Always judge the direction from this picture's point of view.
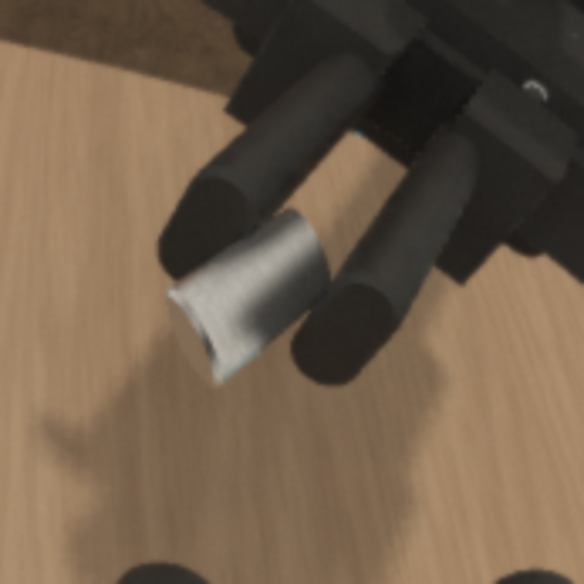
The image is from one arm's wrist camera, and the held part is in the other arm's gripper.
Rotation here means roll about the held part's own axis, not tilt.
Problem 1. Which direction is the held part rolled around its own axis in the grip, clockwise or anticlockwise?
Clockwise
